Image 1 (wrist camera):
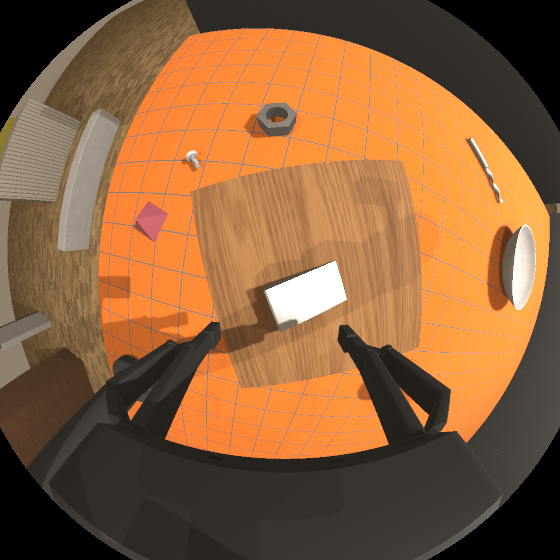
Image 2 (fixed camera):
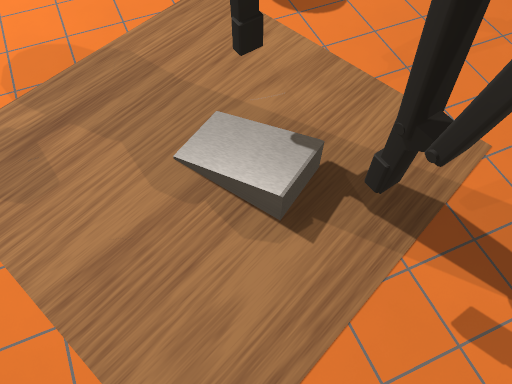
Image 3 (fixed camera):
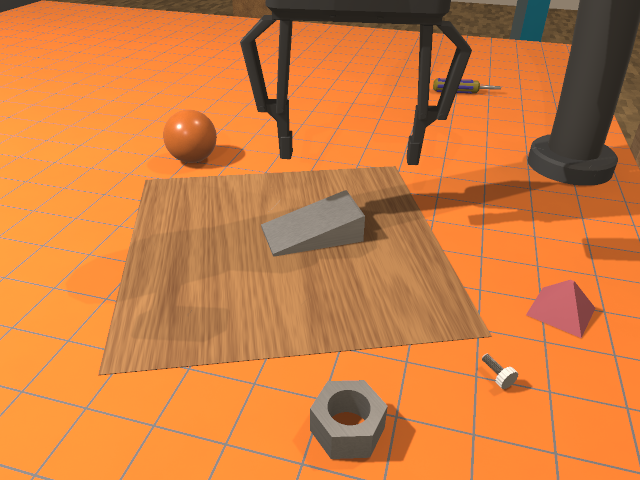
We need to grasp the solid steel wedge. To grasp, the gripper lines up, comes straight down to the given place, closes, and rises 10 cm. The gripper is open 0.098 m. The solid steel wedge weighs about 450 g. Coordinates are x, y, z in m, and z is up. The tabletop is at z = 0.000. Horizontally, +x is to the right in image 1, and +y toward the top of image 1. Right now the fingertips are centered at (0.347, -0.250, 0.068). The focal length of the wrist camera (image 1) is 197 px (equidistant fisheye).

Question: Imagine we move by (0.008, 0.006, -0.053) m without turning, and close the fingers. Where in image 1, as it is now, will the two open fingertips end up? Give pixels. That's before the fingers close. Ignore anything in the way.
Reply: (241, 305) and (332, 307)

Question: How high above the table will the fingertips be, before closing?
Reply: 0.016 m

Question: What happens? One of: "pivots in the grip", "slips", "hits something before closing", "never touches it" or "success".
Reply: slips

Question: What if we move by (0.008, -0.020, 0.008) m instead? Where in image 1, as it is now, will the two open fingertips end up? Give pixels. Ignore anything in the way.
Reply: (230, 356) and (347, 357)

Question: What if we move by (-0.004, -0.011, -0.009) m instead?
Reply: (220, 337) and (330, 340)
